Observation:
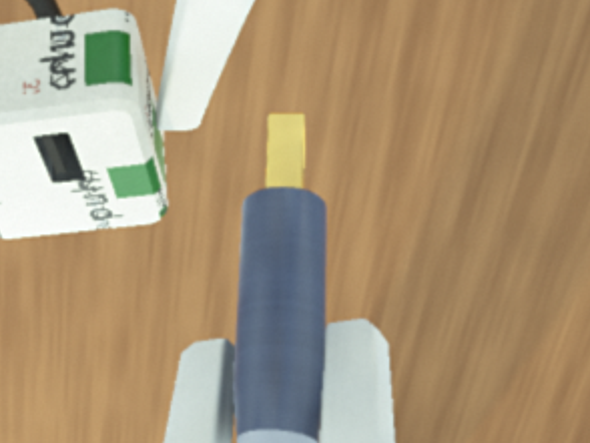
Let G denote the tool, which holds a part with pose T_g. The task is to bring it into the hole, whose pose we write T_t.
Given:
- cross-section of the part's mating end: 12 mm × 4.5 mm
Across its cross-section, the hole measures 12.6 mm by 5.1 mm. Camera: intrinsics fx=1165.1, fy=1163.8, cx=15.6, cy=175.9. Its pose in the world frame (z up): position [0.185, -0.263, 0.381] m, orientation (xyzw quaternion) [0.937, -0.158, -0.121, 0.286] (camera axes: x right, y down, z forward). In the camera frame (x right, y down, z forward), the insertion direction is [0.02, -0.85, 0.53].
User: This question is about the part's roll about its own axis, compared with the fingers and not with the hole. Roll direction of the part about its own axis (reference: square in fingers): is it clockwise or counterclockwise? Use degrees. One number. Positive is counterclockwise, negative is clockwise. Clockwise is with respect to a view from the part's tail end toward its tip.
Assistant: -23
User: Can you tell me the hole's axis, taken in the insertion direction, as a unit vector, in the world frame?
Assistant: [0.04, 0.40, -0.92]
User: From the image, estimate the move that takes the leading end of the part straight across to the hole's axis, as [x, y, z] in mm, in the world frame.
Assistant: [-30.1, 4.7, 0.6]
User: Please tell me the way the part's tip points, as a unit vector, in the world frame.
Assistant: [0.17, 0.38, -0.91]
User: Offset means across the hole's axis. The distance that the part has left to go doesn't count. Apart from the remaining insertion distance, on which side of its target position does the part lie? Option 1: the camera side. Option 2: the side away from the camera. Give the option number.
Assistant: 1
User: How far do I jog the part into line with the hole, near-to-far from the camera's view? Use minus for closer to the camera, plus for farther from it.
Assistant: +3 mm
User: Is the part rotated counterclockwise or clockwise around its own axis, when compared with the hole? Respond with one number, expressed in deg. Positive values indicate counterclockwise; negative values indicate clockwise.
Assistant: -2
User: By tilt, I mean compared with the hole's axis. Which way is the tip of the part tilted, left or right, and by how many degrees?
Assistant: Right, 7 degrees
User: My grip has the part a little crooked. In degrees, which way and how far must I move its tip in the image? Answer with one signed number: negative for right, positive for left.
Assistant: 7°
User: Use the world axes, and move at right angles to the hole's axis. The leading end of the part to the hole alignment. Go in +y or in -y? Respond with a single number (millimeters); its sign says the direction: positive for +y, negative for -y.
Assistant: 5
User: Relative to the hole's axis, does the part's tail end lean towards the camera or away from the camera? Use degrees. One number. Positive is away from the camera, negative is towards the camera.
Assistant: 1
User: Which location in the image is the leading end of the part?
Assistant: (287, 137)
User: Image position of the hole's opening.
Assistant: (60, 158)
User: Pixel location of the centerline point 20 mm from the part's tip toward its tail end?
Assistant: (283, 274)
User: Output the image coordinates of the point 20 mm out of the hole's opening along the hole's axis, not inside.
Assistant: (60, 289)
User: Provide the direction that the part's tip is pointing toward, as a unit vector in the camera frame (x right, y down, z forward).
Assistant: [0.14, -0.86, 0.49]
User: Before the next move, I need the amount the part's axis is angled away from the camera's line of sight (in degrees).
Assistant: 57
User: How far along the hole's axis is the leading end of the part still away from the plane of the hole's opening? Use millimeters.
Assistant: 1 mm
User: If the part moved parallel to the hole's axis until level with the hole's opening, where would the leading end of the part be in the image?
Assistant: (286, 131)
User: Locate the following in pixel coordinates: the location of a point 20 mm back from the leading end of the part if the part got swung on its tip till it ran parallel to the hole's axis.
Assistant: (304, 273)
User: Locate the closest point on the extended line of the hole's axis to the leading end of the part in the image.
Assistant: (60, 165)
